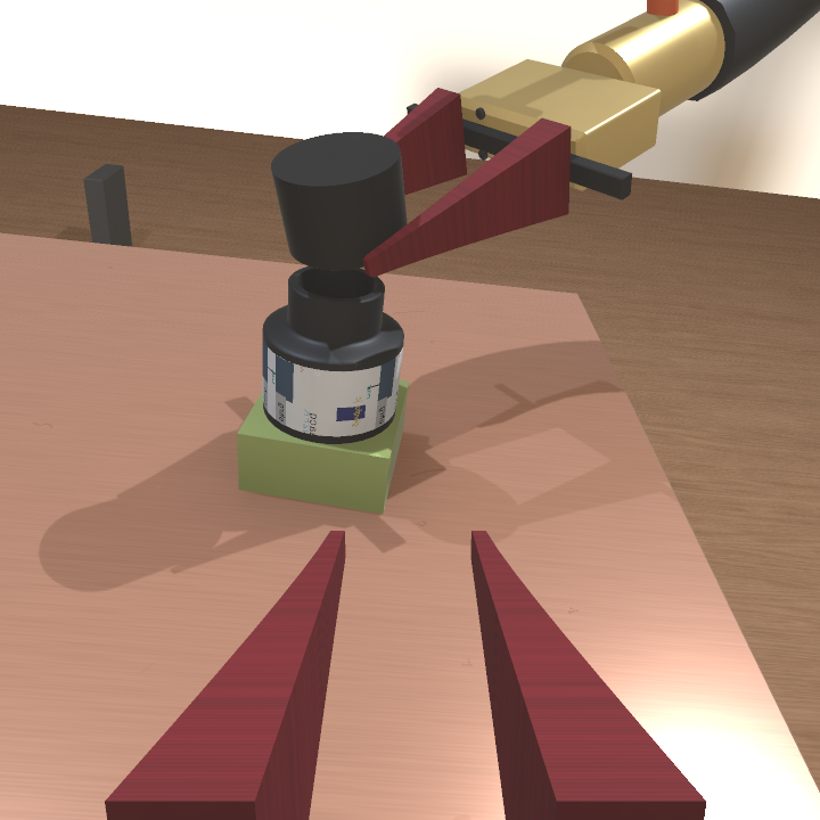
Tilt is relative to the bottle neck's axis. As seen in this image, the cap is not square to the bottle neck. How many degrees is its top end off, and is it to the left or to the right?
11.4 degrees, to the left

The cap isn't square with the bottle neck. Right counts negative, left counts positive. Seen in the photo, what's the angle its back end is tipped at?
11.4°

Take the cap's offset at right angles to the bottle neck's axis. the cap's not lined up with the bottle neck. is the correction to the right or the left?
to the left

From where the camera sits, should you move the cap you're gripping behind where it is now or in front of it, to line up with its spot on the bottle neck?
Behind

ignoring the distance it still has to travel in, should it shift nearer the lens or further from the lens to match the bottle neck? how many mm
further from the lens, 11 mm

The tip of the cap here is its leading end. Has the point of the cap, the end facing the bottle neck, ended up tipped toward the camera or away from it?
Away from it

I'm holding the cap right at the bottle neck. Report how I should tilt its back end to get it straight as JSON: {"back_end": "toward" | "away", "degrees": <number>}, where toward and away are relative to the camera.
{"back_end": "away", "degrees": 8.9}
